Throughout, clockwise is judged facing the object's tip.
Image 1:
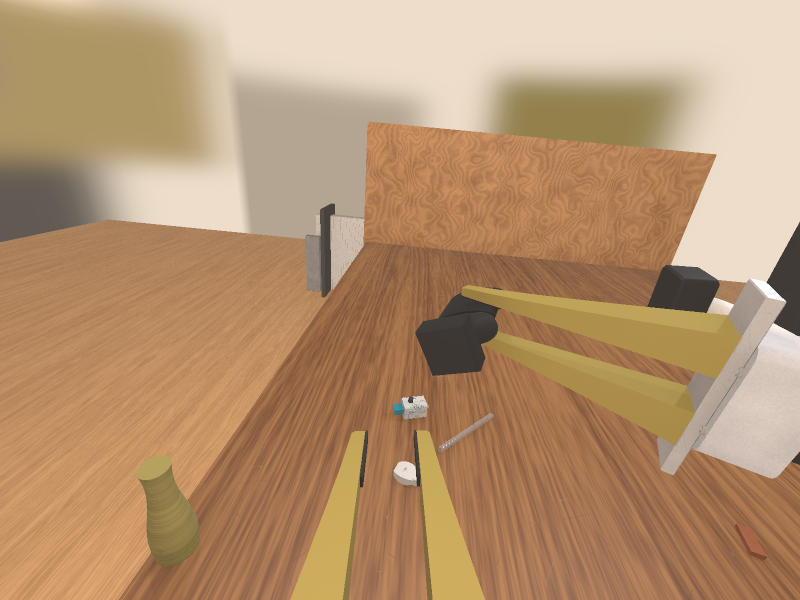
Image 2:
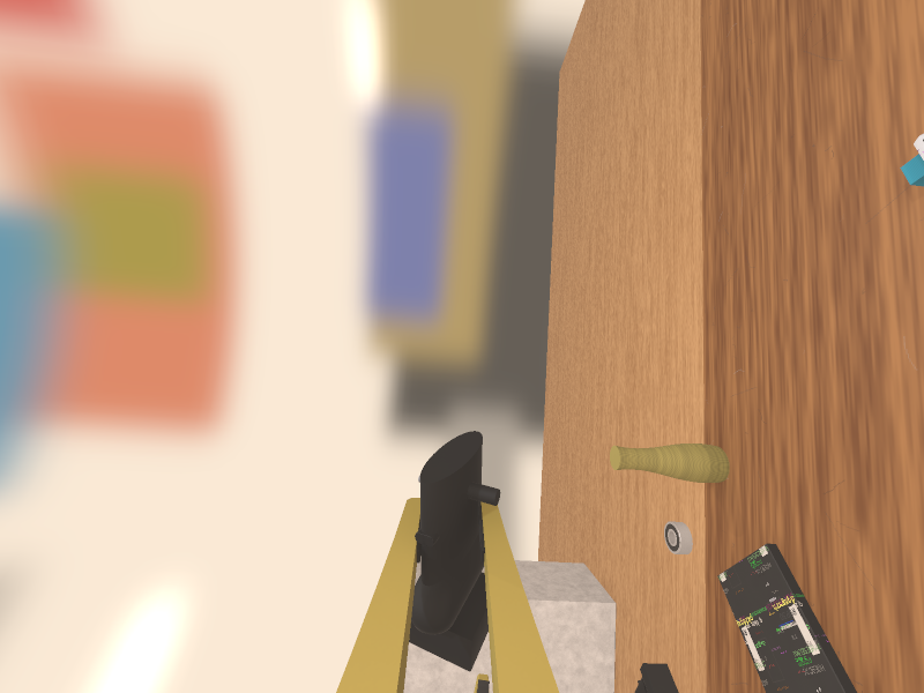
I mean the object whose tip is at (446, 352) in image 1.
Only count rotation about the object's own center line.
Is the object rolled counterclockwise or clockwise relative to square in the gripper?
Counterclockwise
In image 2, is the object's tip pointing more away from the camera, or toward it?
Away
